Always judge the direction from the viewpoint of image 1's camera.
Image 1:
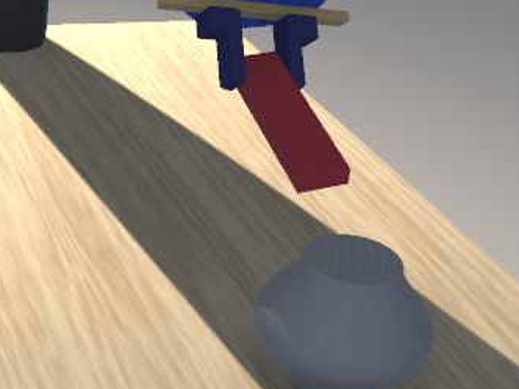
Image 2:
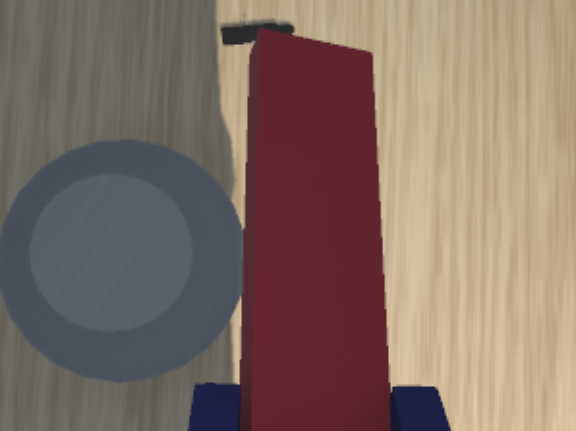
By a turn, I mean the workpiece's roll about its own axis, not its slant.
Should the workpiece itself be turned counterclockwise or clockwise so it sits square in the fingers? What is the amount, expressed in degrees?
15.4° clockwise
